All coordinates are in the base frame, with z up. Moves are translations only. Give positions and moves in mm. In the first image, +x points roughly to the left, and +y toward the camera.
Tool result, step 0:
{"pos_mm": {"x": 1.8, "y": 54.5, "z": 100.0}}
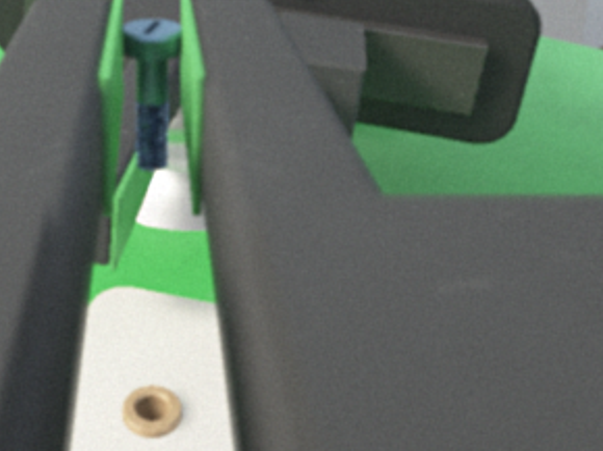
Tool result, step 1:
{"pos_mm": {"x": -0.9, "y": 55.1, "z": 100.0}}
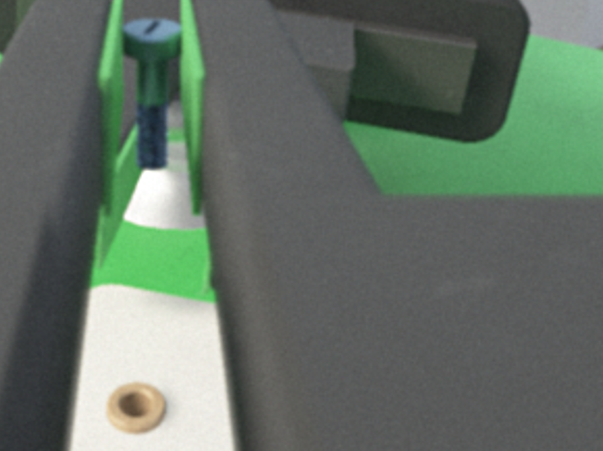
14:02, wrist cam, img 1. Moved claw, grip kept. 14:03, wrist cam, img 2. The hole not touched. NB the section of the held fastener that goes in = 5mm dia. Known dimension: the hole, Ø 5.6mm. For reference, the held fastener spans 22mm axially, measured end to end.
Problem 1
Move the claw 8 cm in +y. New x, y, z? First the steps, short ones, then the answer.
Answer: Now at {"x": -0.9, "y": 55.1, "z": 100.0}
Move by {"x": 0.0, "y": 80.0, "z": 0.0}
x: -0.9 + 0.0 = -0.9
y: 55.1 + 80.0 = 135.1
z: 100.0 + 0.0 = 100.0
Final answer: {"x": -0.9, "y": 135.1, "z": 100.0}
